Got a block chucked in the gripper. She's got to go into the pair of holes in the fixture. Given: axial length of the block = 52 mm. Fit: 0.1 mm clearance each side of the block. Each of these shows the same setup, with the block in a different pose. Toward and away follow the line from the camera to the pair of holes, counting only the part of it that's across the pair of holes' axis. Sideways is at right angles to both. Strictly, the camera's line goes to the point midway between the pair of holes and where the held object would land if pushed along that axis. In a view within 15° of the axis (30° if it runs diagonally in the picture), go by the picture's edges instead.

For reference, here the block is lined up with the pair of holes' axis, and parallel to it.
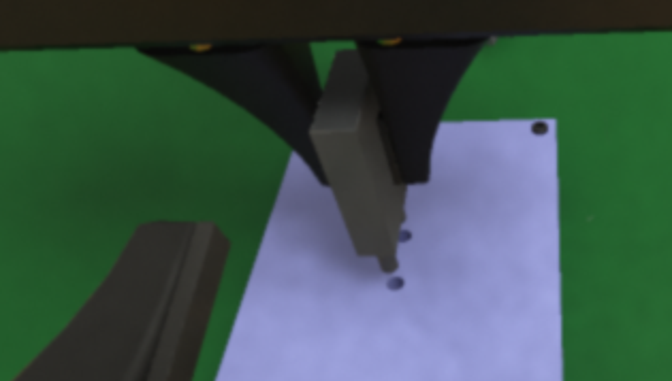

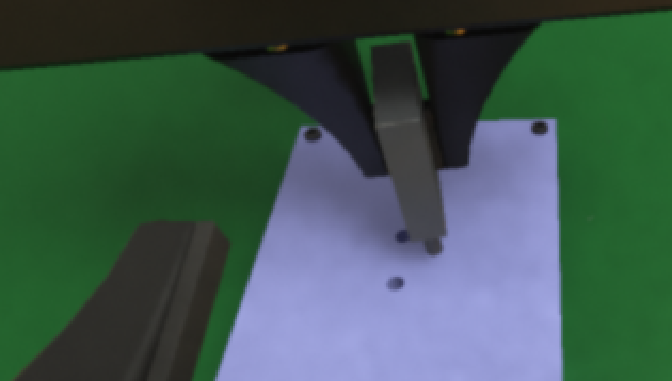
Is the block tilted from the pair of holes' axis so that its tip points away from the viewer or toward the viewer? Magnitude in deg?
2.2° away

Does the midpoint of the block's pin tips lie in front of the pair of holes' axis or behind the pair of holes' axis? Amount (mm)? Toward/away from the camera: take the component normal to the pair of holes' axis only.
6 mm behind

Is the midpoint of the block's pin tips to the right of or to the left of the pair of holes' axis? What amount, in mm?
11 mm right
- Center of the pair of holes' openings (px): (399, 259)
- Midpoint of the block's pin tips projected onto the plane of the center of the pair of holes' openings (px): (433, 234)
